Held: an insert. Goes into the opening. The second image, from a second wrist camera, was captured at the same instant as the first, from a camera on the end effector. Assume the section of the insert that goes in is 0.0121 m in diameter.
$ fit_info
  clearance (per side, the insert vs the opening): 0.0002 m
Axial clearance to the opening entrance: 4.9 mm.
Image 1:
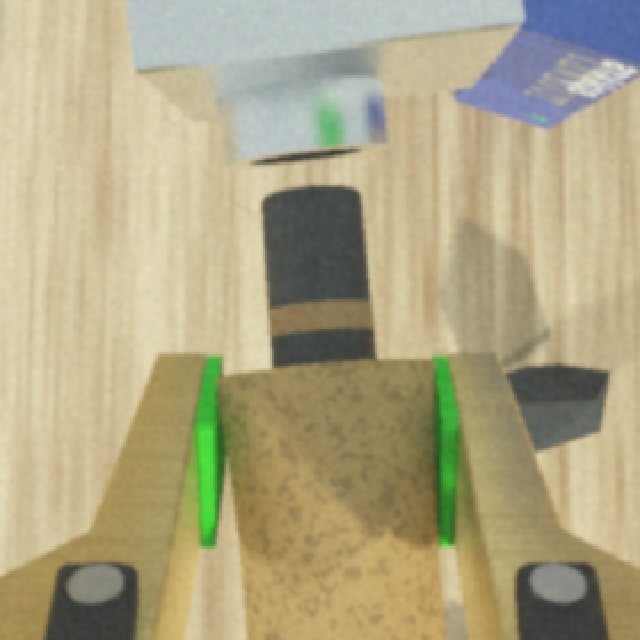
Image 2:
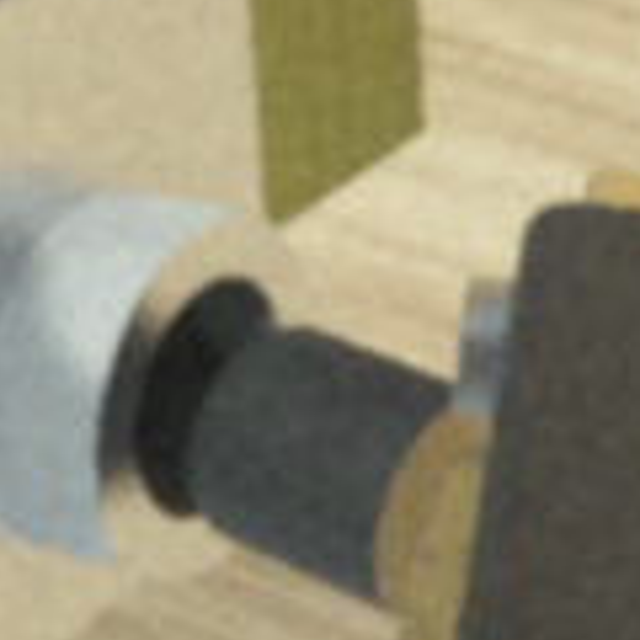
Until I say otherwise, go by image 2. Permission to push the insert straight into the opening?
Not yet. Swing the insert's rear end 7° up in the image and 6° farther from the camera, pivoting on its tip. Shift the insert 1.0 mm up in the image and 1.4 mm farther from the camera. Then guide it straight in.
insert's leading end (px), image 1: x=311, y=196
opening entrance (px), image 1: x=306, y=156
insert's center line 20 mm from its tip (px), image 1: x=324, y=366
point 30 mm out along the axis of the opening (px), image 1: x=337, y=407
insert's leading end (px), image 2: x=266, y=429
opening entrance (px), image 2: x=211, y=396
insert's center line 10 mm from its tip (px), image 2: x=406, y=489
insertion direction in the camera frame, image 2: [-0.90, -0.12, 0.42]
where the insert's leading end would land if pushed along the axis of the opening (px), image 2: x=192, y=411
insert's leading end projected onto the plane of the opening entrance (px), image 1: x=305, y=155
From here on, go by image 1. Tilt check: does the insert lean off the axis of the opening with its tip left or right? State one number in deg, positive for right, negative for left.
2
